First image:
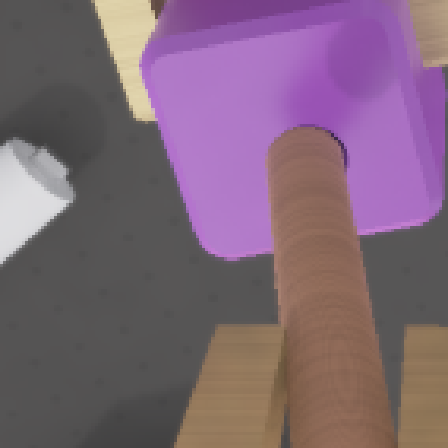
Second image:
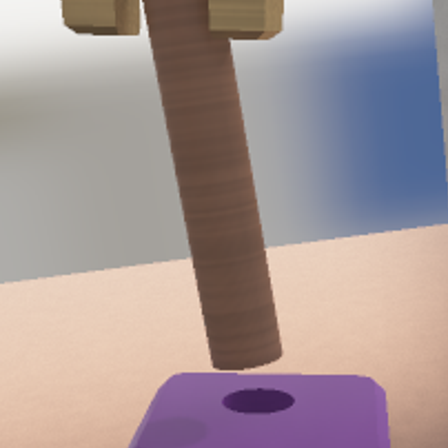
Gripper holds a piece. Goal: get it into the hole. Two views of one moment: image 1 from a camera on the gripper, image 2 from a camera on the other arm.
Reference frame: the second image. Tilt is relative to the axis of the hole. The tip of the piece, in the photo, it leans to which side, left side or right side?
right
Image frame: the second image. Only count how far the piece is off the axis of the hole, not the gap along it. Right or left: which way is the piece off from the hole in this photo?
It's off to the left.
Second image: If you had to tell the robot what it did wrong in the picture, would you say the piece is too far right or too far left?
I'd say it's too far left.
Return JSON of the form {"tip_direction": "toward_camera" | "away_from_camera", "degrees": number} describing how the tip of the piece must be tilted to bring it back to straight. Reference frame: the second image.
{"tip_direction": "away_from_camera", "degrees": 3.0}
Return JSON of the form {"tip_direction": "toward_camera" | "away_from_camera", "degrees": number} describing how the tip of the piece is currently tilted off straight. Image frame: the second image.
{"tip_direction": "toward_camera", "degrees": 3.0}
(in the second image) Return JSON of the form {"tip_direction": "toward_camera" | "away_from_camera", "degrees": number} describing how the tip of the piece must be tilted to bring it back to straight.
{"tip_direction": "away_from_camera", "degrees": 3.0}
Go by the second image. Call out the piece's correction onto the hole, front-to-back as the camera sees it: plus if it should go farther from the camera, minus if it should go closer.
+3 mm
